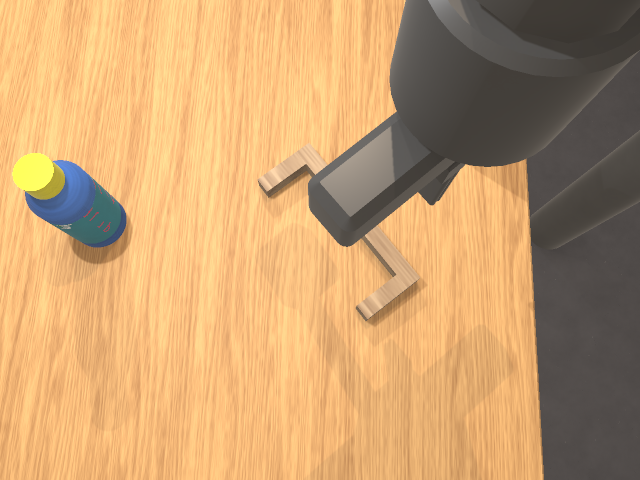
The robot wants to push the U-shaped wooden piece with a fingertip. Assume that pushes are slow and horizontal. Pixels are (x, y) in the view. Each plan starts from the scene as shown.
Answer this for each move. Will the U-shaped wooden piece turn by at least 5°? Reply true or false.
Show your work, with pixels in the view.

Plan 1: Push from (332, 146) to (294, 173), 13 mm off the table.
Center of mass: (346, 222)
Looking along the push, its line passes 64 mm right of the center of mass.
Pushing on the right turns it counterclockwise.
Answer: true

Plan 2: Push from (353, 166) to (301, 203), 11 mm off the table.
Center of mass: (346, 222)
Looking along the push, its line passes 38 mm right of the center of mass.
Pushing on the right turns it counterclockwise.
Answer: true

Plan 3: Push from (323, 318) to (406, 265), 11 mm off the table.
Center of mass: (346, 222)
Looking along the push, its line passes 61 mm right of the center of mass.
Pushing on the right turns it counterclockwise.
Answer: true

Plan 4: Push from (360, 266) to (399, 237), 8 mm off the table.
Center of mass: (346, 222)
Looking along the push, its line passes 39 mm right of the center of mass.
Pushing on the right turns it counterclockwise.
Answer: true

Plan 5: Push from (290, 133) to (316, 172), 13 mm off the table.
Center of mass: (346, 222)
Looking along the push, its line passes 1 mm left of the center of mass.
That leaves almost no lever to turn it.
Answer: false

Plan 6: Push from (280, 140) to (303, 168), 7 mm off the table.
Center of mass: (346, 222)
Looking along the push, its line passes 1 mm left of the center of mass.
That leaves almost no lever to turn it.
Answer: false
